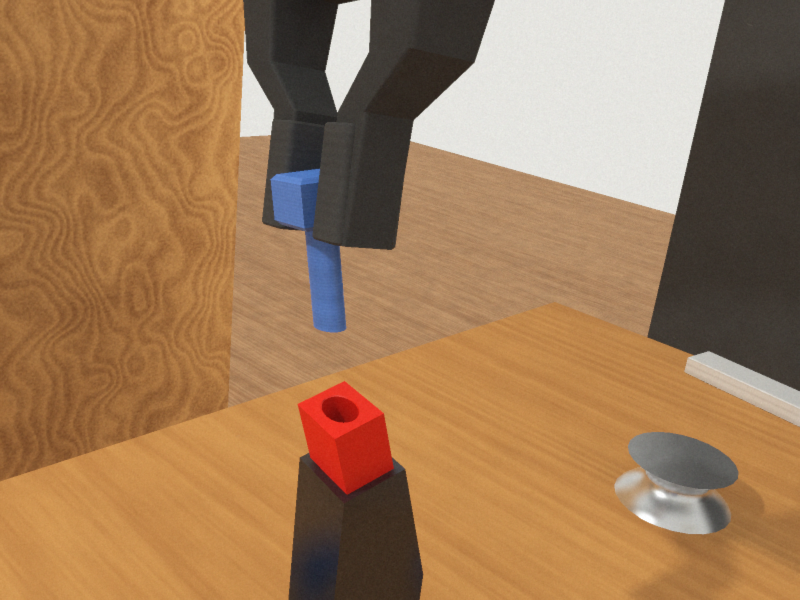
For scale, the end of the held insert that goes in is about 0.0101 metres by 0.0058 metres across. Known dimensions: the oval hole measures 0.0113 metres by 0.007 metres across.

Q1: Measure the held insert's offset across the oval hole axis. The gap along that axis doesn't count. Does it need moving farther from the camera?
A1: No.

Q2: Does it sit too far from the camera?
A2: Yes.

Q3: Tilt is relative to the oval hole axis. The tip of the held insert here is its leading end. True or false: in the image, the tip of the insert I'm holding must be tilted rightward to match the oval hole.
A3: True

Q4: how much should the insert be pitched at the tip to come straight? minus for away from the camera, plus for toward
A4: -14°

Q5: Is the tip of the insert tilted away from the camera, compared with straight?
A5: No

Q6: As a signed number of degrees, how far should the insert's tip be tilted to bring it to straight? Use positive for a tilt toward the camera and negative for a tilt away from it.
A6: -14°

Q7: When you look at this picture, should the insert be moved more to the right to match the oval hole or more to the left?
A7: left
